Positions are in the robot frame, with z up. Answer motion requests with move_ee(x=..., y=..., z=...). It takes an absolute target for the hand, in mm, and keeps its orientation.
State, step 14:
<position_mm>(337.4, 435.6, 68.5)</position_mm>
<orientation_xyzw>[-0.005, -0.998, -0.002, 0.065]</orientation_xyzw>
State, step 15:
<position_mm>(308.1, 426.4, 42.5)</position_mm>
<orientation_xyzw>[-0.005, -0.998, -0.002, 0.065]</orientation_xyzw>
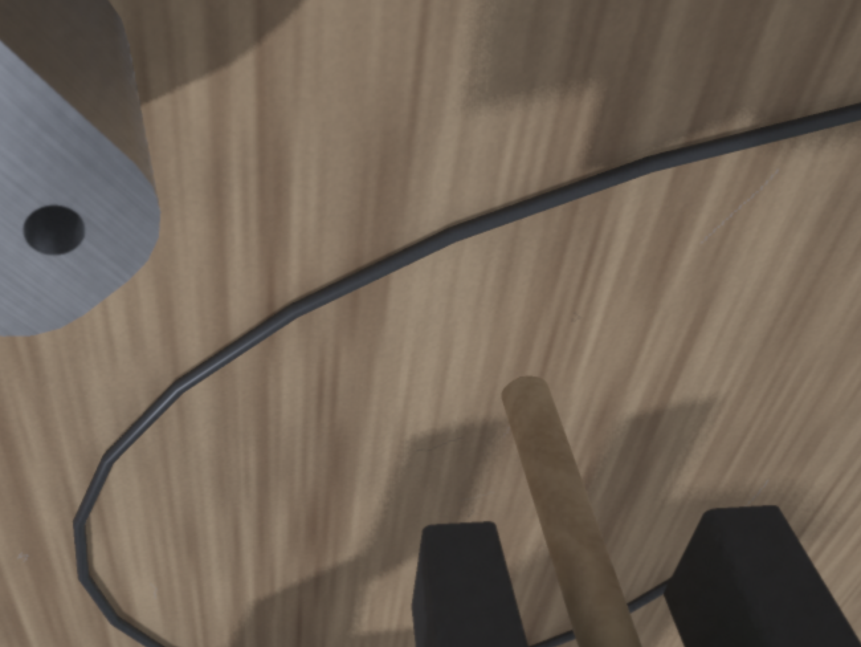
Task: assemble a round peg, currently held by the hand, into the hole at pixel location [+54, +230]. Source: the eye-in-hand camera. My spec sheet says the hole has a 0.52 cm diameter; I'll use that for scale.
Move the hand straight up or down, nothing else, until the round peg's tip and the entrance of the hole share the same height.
move_ee(x=308.1, y=426.4, z=42.1)
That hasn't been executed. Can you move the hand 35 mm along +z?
move_ee(x=308.1, y=426.4, z=77.5)
